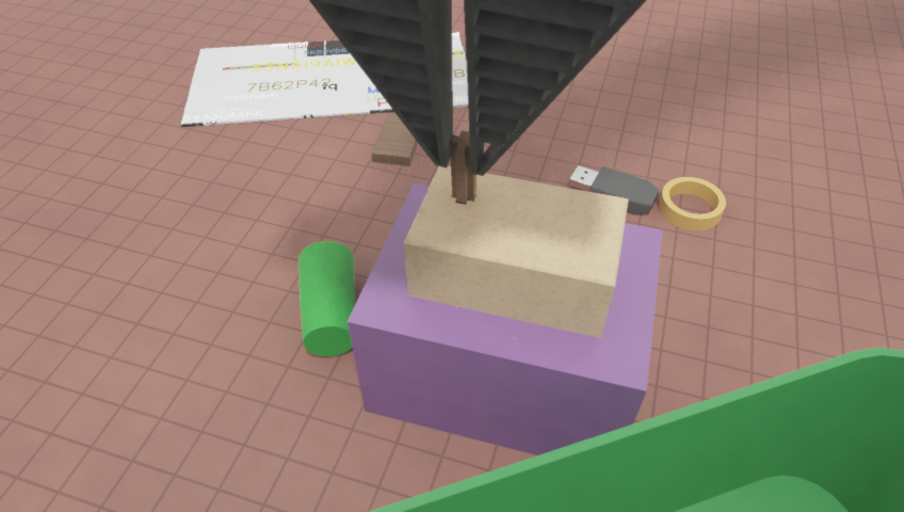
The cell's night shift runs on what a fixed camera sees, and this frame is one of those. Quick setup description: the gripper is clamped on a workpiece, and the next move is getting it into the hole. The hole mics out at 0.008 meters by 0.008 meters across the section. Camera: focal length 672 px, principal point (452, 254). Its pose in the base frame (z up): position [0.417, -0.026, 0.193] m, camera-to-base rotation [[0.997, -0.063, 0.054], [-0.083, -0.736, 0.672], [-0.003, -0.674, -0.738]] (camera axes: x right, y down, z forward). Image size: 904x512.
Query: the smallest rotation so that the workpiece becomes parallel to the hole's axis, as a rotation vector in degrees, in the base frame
[-19, 3, 0]
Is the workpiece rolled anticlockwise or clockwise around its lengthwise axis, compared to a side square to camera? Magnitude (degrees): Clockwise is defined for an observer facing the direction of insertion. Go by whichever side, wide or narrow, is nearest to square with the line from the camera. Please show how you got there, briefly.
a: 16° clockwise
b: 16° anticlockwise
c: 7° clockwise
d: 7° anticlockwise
Across its bottom, its midline runs from (454, 190) to (473, 195)
Square to the camera, that would run from (454, 193) to (474, 192)
So it's rolled about 16° clockwise
So: a
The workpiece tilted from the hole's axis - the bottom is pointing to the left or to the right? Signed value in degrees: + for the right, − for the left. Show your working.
Bottom at (464, 193)
30 mm back along its center line: (463, 142)
If it were straight, that would be at (465, 116)
The difference has a component of 1.7 px to the left
At about 3.47 px/mm, that's 1.7 / 3.47 = 0.5 mm
Its top leans asin(0.5 / 30) = 1° that way, so its bottom points to the right
So: +1
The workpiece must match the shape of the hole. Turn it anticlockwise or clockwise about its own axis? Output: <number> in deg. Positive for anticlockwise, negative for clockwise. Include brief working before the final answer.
Across its bottom, its midline runs from (454, 190) to (473, 195)
Matched to the hole, that would run from (454, 190) to (473, 195)
So it's rolled about 0°
So: 0
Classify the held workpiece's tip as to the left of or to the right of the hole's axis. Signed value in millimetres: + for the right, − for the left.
+0.2
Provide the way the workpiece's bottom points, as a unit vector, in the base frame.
[0.05, 0.32, -0.95]
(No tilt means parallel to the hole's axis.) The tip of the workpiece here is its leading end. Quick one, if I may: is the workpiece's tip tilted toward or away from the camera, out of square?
Away
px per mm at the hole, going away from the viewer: 2.1
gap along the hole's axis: 1.2 mm
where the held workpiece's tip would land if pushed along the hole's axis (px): (464, 195)
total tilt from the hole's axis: 19°
